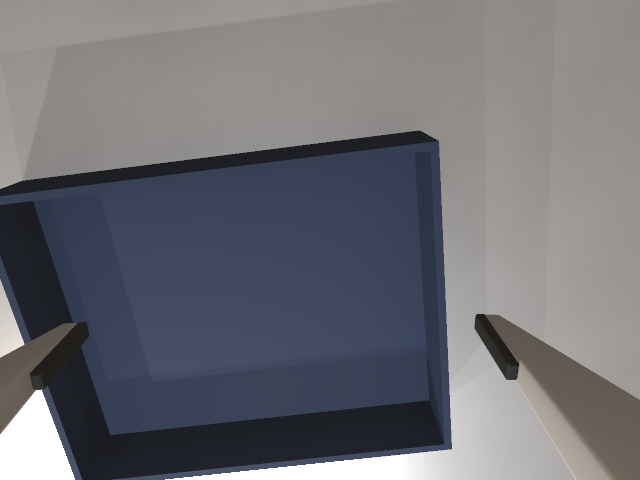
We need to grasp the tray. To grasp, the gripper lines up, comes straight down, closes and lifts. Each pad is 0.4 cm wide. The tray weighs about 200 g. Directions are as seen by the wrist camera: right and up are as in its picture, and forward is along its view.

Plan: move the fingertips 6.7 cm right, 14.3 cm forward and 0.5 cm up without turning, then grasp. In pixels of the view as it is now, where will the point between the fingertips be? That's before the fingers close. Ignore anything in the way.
(420, 270)

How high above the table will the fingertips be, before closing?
0.7 cm

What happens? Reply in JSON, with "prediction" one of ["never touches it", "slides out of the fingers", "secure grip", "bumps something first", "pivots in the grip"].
{"prediction": "secure grip"}
